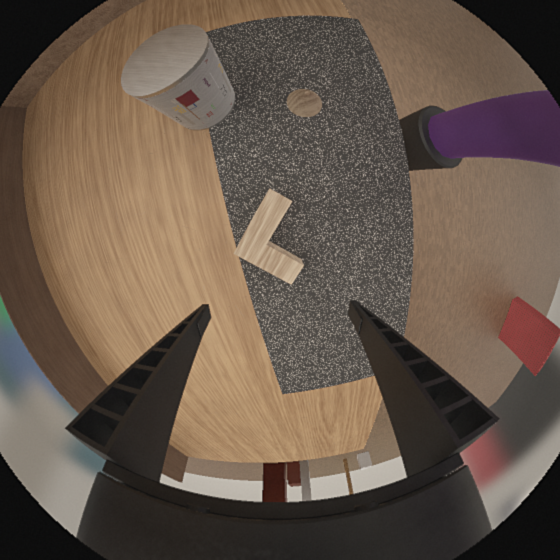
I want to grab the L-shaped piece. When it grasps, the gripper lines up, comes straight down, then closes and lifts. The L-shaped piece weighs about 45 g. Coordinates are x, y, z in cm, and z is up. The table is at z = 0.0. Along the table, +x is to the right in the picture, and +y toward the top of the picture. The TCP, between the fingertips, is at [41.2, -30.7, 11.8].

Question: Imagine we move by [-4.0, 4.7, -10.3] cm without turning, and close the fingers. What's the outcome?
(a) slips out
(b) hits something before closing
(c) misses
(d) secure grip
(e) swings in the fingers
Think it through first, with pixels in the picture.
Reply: Open fingertips: [200, 223] and [286, 218]
Their height above the table: 1.5 cm
Way in: clear.
The fingers overlap it by 0.8 cm from their tips.
Width at the pads: 2.7 cm
Once gripped, the pads press on it about 5° from head-on.
Weight: about 45 g
Center of mass: [268, 239], 2.4 cm horizontally from the middle of where it's gripped
The pads can hold that.
Answer: d

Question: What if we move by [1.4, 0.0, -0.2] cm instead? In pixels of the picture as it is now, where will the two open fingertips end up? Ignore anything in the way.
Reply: [230, 309] and [365, 304]

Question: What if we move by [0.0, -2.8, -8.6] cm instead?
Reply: [236, 291] and [321, 288]

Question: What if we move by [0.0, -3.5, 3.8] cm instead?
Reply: [206, 387] and [354, 383]

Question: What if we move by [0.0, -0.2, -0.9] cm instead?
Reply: [214, 306] and [344, 303]
